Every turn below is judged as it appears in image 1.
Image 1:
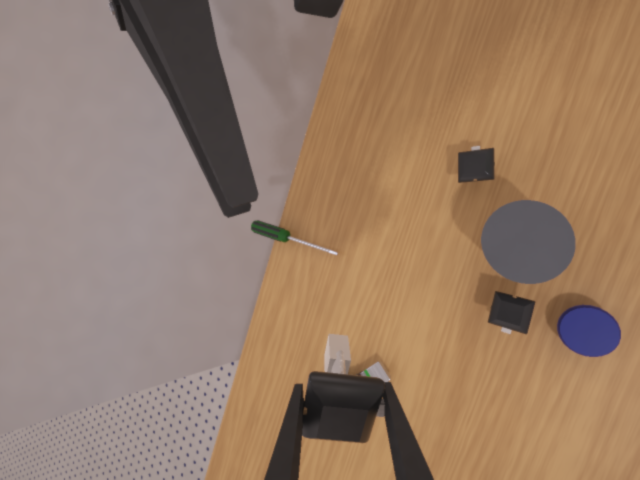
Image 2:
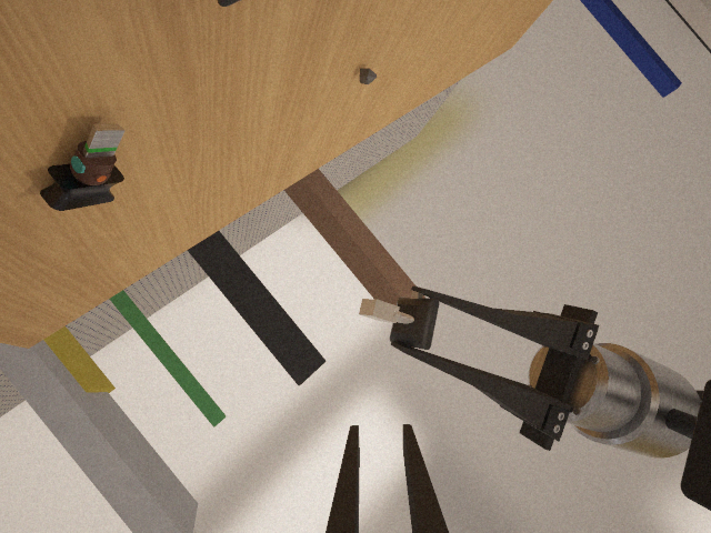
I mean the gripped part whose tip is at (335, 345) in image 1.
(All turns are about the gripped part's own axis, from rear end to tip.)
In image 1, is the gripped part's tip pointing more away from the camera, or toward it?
Away
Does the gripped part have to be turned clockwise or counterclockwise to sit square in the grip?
Counterclockwise
